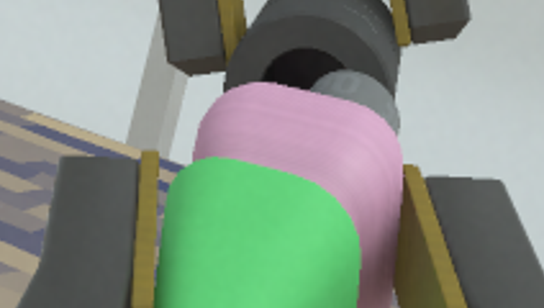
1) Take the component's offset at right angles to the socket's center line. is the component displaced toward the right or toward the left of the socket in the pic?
toward the right
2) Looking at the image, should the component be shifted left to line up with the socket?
Yes
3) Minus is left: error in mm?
5.0 mm
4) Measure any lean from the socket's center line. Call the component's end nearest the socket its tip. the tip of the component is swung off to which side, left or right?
right
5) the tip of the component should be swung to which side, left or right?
left
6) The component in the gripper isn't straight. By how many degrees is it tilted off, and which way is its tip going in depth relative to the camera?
14.8°, tip toward the camera
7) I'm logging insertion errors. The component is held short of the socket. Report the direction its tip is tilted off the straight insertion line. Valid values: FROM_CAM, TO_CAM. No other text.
TO_CAM
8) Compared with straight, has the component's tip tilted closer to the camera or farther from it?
Closer to the camera.
